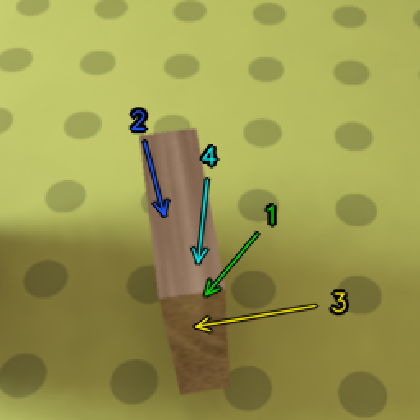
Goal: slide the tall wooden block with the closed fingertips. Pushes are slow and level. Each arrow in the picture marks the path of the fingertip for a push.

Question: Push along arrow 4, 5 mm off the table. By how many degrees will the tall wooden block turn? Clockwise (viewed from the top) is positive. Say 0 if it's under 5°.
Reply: 0
